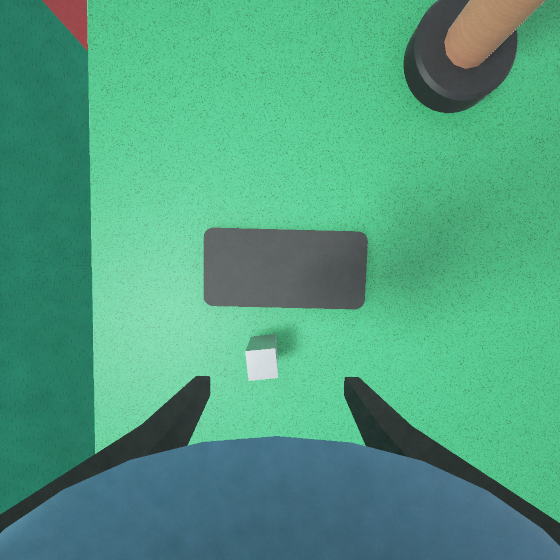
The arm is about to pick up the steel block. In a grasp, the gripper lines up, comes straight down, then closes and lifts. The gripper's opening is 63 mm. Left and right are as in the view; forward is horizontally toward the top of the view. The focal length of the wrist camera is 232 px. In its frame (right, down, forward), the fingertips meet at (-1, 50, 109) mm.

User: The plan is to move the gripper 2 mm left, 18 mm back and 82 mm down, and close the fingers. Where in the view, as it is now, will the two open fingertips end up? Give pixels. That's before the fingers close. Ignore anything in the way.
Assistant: (237, 354) and (313, 354)

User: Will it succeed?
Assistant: No

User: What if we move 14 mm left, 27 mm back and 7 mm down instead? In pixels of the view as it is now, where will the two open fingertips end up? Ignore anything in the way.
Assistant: (188, 429) and (311, 429)

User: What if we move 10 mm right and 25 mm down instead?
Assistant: (240, 362) and (349, 363)

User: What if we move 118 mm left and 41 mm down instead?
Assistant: (45, 352) and (143, 353)

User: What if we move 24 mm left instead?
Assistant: (158, 385) and (292, 385)

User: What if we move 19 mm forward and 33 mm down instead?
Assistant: (225, 326) and (329, 327)

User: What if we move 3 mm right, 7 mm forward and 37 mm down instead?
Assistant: (232, 344) and (332, 345)

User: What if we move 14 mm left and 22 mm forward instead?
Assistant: (180, 338) and (315, 339)
